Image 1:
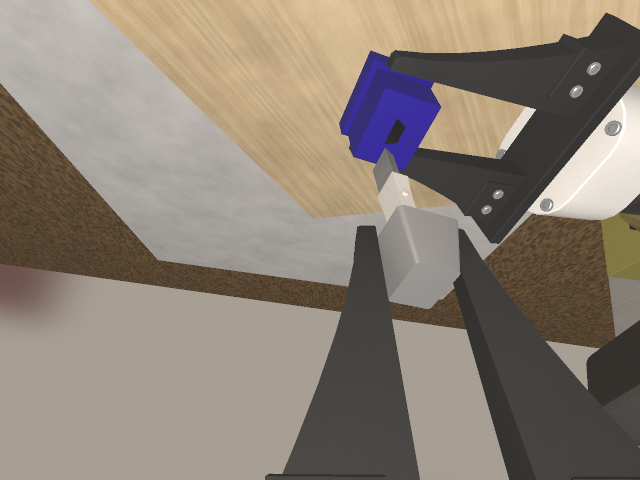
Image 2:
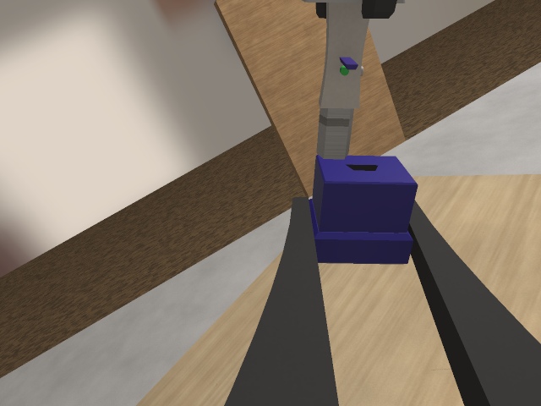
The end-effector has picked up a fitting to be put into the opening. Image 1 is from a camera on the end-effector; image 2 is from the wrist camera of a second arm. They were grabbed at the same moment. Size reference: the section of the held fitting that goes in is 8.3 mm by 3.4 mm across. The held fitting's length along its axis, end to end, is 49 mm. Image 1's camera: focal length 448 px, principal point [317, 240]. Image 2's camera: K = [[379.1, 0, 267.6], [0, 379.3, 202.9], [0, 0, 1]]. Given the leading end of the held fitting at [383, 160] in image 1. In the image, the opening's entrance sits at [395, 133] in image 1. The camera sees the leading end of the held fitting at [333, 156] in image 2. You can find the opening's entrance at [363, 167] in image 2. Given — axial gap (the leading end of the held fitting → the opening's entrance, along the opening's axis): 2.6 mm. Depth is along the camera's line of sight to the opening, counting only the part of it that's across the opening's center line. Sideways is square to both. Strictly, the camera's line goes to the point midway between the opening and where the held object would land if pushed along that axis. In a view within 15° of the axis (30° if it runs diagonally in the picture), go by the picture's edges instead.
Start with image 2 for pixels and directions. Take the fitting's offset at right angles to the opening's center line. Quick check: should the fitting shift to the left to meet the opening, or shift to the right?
It should shift to the right.
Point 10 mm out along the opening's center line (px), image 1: [402, 152]
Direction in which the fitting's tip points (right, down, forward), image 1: [-0.07, -0.69, 0.72]
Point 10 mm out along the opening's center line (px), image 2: [369, 130]
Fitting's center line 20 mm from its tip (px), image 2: [341, 75]
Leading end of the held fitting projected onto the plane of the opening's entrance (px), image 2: [332, 166]
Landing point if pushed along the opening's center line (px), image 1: [382, 155]

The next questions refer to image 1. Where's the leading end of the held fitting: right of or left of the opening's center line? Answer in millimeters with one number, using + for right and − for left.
-5.7
